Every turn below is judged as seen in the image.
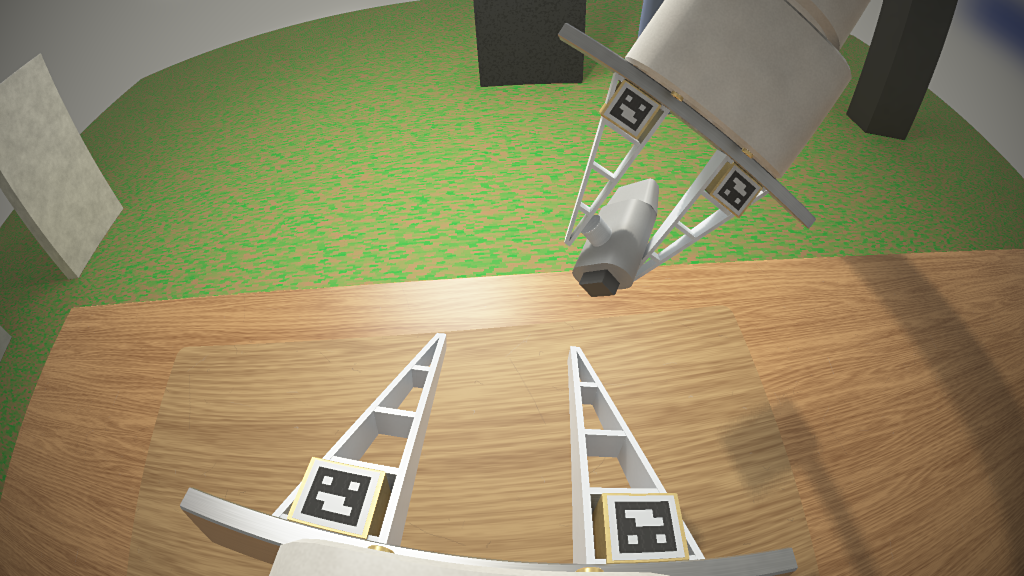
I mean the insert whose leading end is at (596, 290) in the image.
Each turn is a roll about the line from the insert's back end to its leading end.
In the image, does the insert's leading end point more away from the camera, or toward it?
toward
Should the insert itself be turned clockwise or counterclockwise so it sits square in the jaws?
counterclockwise
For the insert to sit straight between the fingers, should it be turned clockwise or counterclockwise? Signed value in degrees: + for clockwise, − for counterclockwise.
-22.6
